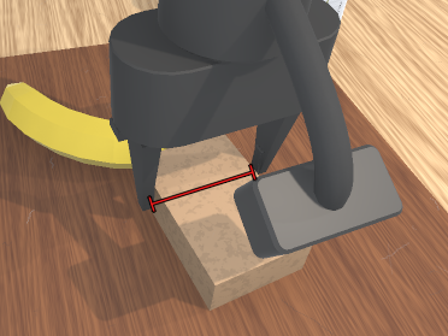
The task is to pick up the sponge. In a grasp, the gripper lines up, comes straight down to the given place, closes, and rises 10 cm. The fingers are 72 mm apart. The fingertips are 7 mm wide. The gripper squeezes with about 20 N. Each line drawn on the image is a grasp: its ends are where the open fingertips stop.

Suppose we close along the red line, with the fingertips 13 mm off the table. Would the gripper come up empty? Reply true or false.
false
